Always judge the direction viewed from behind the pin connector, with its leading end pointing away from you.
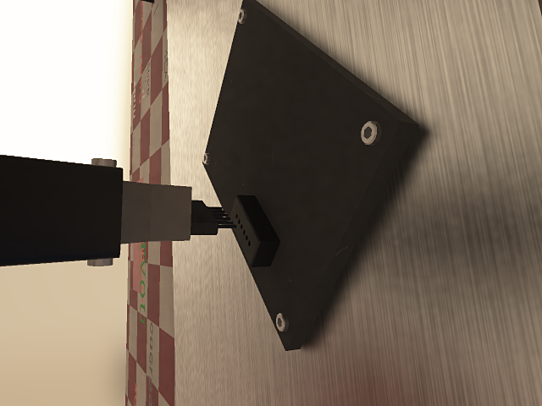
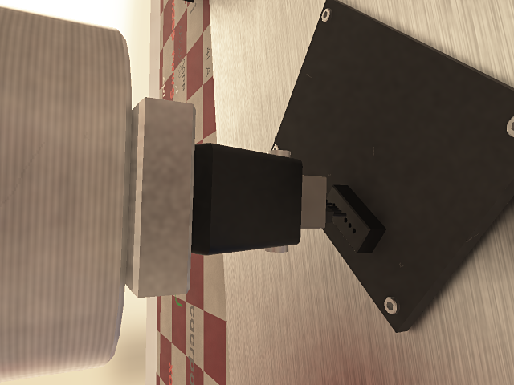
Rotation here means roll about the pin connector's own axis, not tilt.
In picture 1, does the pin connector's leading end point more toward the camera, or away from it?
away
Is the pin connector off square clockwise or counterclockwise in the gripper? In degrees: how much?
clockwise, 23 degrees
